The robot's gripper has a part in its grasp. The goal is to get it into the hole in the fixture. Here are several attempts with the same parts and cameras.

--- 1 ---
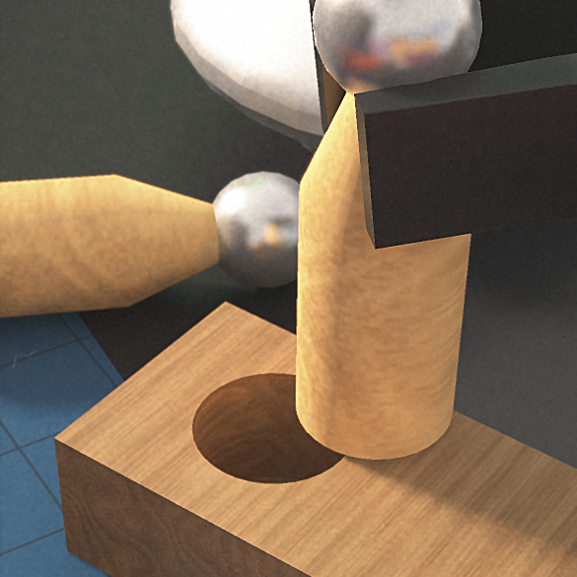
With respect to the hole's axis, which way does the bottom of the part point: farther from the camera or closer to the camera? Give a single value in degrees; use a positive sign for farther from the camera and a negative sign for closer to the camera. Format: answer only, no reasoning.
0

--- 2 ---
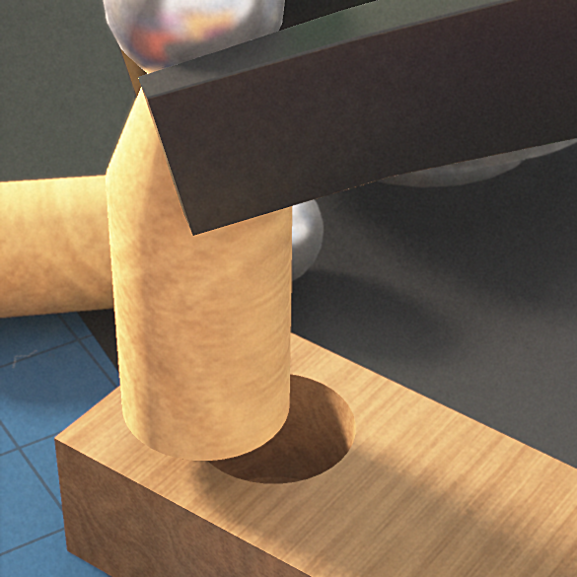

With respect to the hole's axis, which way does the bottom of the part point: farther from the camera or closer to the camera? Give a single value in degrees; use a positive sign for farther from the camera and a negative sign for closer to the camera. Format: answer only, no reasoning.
0

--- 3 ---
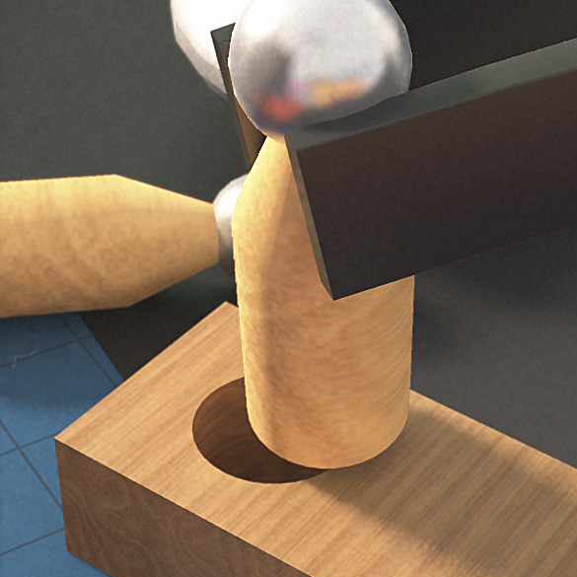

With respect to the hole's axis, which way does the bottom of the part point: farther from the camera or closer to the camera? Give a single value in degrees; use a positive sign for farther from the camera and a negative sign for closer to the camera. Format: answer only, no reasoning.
10

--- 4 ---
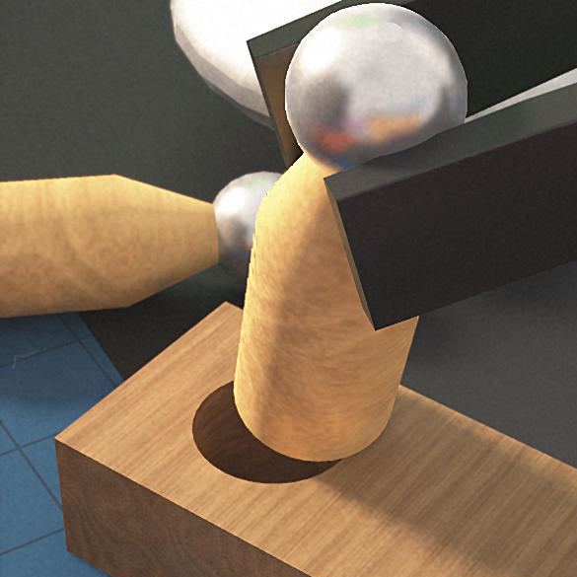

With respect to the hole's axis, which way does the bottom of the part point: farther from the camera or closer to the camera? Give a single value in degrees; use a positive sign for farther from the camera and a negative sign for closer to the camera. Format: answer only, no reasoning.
16

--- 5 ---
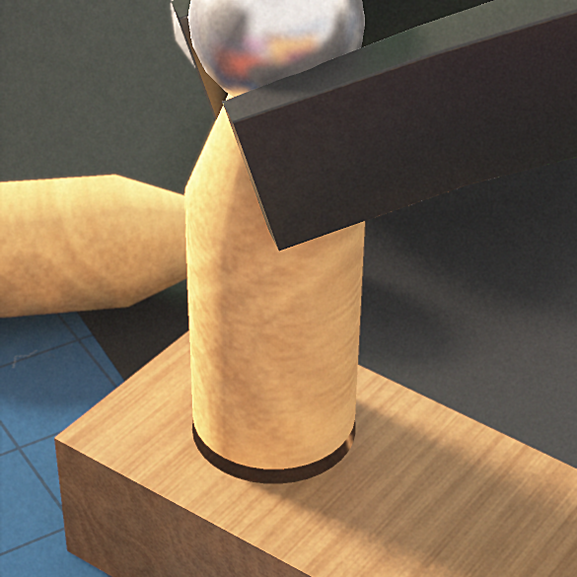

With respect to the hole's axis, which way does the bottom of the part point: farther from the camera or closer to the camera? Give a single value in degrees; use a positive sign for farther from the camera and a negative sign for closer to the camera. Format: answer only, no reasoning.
0

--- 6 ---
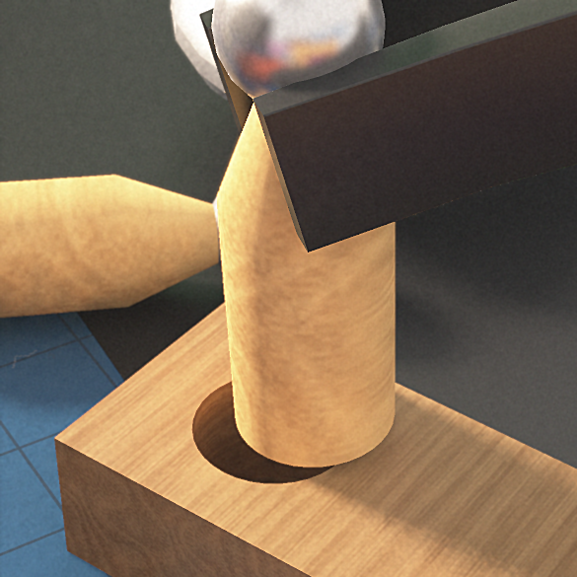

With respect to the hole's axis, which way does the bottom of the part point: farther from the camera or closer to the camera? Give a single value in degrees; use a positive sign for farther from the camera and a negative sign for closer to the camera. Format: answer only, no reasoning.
0

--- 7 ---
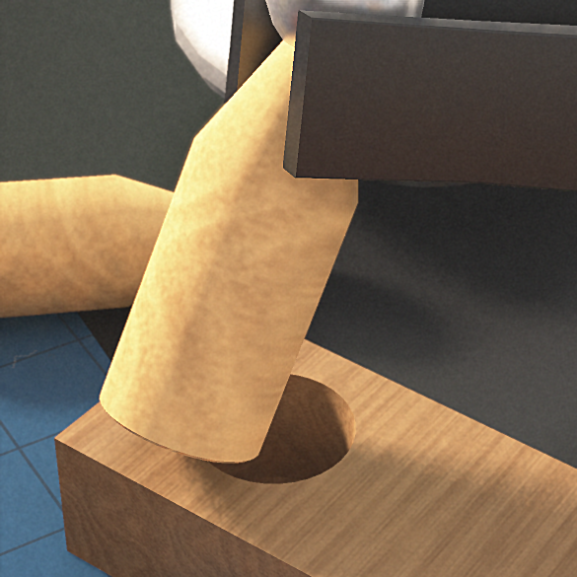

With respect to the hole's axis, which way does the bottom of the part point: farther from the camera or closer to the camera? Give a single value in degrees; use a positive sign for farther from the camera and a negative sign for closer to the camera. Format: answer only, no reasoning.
-24

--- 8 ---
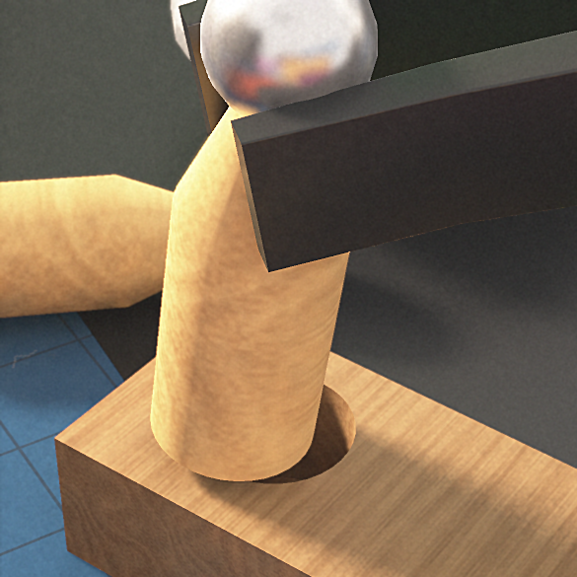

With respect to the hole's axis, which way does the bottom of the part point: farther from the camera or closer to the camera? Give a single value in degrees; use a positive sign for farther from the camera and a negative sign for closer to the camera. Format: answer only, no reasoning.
2
